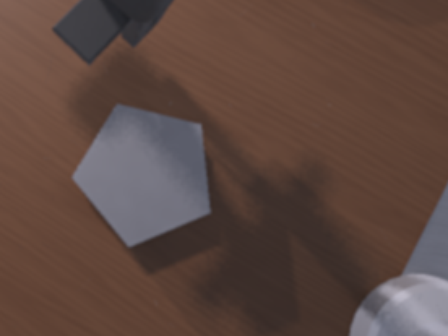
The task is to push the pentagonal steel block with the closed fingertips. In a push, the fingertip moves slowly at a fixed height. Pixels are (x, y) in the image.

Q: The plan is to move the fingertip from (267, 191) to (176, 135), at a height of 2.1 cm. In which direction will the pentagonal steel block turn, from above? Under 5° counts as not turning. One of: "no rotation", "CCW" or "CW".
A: CCW
